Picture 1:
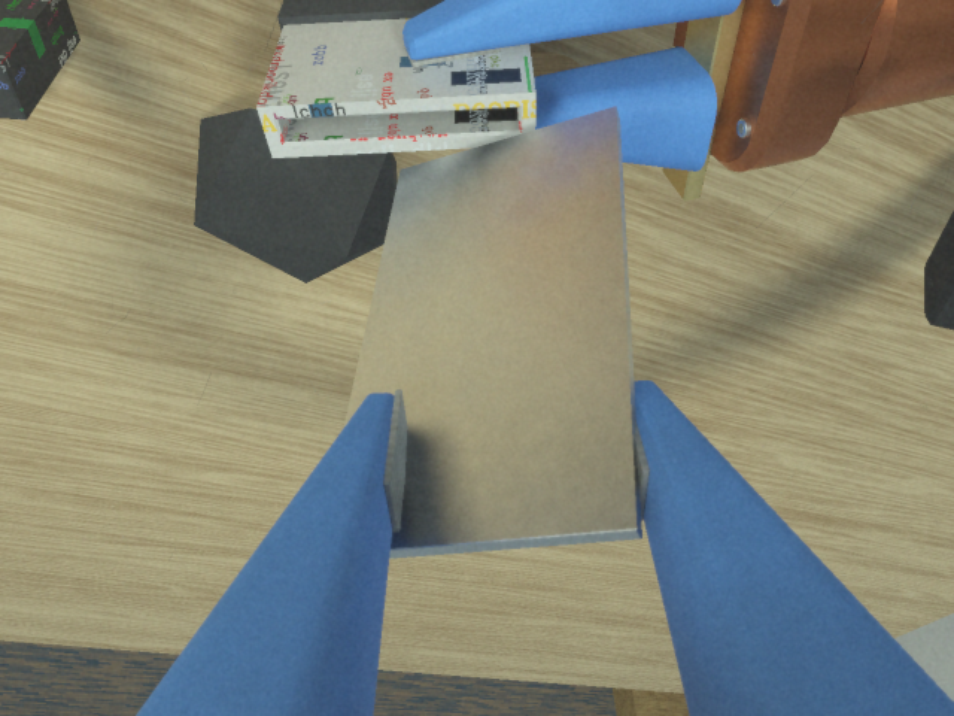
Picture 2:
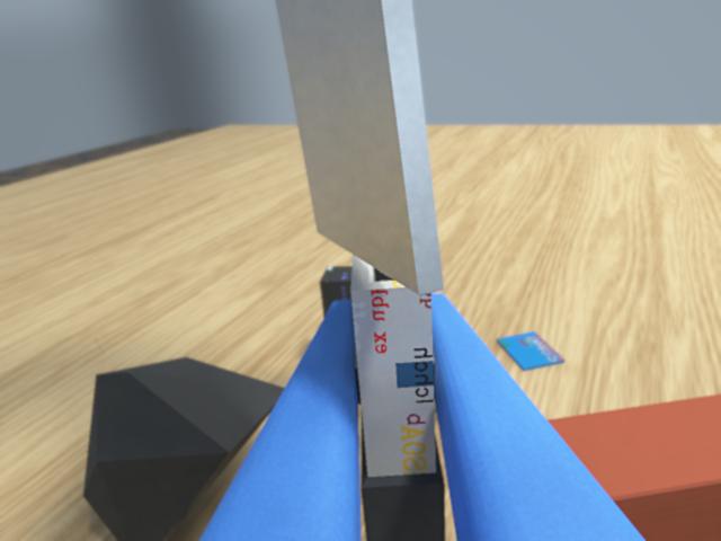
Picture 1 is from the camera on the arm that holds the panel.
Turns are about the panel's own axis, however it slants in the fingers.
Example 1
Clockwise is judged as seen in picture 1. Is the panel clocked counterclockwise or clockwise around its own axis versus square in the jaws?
counterclockwise
